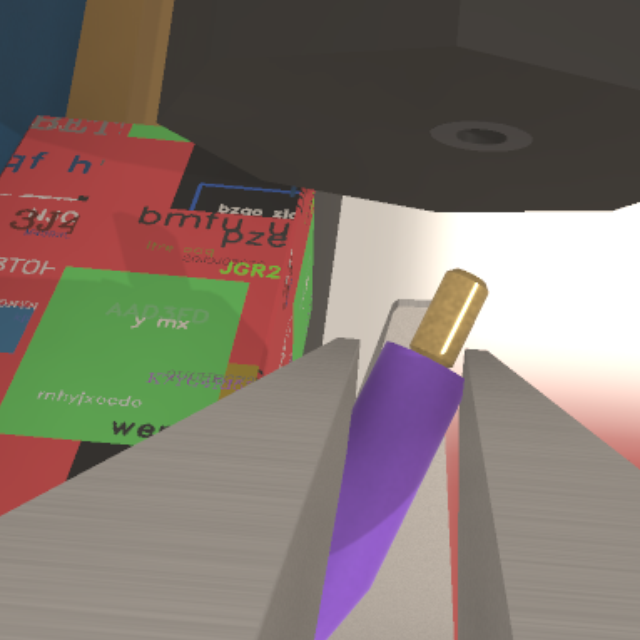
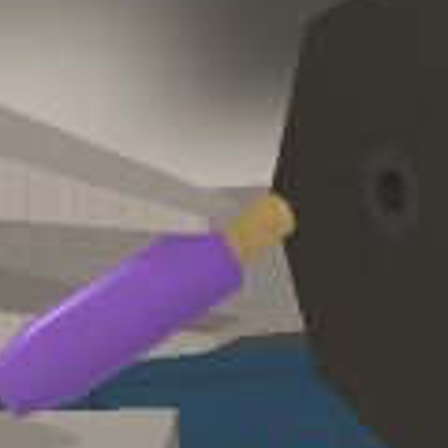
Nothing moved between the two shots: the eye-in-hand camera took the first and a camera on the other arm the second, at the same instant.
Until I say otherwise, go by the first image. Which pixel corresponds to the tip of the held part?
(470, 276)
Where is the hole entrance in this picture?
(481, 136)
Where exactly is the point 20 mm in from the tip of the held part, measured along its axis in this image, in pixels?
(391, 435)
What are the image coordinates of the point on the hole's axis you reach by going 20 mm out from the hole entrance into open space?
(468, 304)
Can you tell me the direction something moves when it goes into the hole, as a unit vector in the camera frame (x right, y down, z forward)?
[0.08, -0.97, 0.24]
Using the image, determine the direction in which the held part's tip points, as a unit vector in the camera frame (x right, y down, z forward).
[0.45, -0.87, 0.22]
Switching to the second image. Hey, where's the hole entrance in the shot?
(391, 192)
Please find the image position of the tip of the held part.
(284, 210)
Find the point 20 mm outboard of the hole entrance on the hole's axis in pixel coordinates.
(261, 213)
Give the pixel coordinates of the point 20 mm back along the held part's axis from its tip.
(156, 292)
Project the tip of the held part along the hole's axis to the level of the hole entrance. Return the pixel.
(391, 192)
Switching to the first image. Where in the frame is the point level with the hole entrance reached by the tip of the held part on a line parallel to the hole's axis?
(481, 136)
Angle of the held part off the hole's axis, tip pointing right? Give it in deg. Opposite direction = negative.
+22
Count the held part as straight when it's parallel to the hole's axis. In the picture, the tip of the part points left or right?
right
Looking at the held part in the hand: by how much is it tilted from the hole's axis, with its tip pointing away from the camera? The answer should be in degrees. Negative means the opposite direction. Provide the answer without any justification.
0
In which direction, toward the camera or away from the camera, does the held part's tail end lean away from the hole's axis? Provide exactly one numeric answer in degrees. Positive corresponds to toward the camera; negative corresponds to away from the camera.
0
